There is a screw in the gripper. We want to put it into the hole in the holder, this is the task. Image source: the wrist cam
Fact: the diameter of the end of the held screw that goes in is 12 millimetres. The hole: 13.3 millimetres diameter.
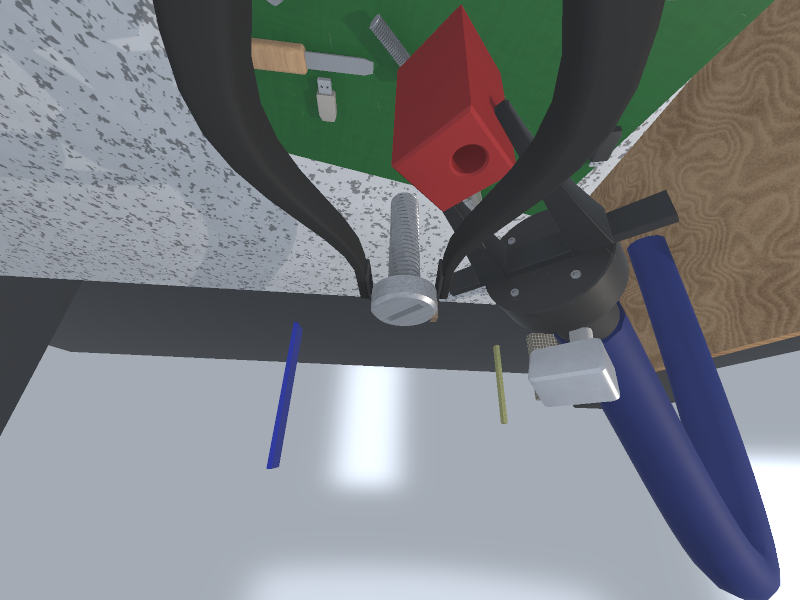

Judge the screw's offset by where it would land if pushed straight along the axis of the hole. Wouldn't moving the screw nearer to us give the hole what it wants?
Yes

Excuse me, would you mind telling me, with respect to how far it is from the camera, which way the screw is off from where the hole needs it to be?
Too far from the camera

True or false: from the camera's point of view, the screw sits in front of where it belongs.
False

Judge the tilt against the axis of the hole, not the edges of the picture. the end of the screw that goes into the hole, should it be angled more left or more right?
right

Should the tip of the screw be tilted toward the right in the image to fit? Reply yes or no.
yes

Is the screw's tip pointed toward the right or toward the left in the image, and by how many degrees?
Toward the left, 1.9°

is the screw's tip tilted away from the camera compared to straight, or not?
yes

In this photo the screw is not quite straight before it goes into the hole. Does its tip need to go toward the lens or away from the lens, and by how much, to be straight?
Toward the lens, 5.2°

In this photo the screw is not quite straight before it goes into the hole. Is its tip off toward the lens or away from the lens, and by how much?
Away from the lens, 5.2°

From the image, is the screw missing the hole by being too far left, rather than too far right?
Yes

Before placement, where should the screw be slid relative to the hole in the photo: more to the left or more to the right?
It should be slid more to the right.
